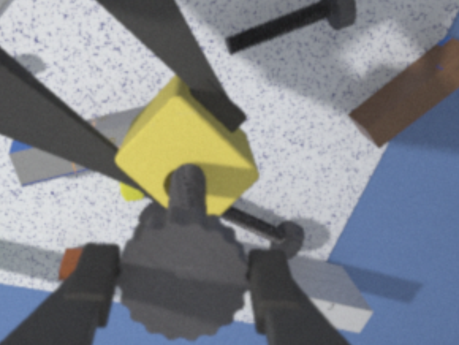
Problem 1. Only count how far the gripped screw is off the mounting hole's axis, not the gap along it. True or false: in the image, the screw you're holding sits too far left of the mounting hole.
False
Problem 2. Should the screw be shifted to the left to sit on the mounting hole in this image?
Yes
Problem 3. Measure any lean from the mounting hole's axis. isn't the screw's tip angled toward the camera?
no
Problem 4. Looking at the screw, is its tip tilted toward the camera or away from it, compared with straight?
away
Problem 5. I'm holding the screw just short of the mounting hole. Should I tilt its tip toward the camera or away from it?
Toward the camera.
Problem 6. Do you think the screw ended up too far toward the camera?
Yes
